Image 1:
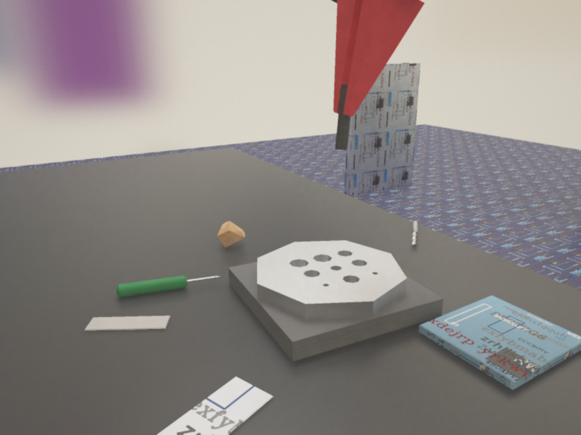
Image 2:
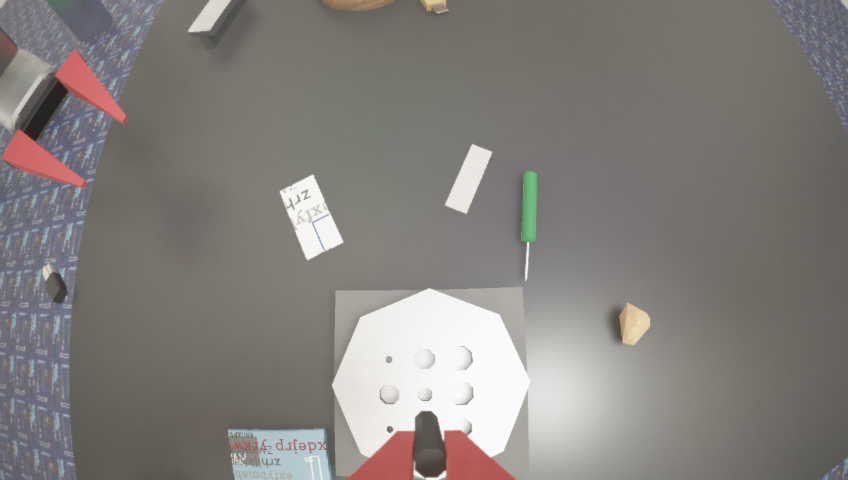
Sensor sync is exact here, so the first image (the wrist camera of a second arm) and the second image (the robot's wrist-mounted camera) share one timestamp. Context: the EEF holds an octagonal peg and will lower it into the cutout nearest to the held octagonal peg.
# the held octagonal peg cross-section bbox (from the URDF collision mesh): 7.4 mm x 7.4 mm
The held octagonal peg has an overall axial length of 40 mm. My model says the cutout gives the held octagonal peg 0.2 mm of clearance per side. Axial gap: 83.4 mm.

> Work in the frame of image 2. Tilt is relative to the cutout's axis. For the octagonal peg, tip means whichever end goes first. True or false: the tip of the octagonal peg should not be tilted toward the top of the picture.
True

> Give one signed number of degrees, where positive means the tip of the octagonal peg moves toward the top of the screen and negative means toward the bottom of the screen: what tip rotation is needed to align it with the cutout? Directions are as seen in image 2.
-6

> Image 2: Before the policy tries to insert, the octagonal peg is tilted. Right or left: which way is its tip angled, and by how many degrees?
Left, 2 degrees

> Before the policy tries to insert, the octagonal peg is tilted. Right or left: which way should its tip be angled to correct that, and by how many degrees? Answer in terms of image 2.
Right, 2 degrees

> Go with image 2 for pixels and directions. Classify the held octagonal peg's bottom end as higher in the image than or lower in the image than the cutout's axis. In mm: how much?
2.1 mm lower
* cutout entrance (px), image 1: (336, 268)
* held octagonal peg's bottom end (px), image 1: (341, 149)
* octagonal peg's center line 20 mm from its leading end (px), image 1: (344, 117)
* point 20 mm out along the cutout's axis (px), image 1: (336, 241)
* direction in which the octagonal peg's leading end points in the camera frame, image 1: [-0.07, 0.96, 0.26]
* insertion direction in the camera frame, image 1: [0.01, 0.95, 0.33]
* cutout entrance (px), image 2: (425, 394)
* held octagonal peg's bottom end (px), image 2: (426, 421)
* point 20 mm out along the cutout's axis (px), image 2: (425, 397)
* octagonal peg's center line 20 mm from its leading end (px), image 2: (428, 438)
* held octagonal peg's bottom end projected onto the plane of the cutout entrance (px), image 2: (426, 398)
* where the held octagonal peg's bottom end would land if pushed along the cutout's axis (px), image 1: (338, 267)
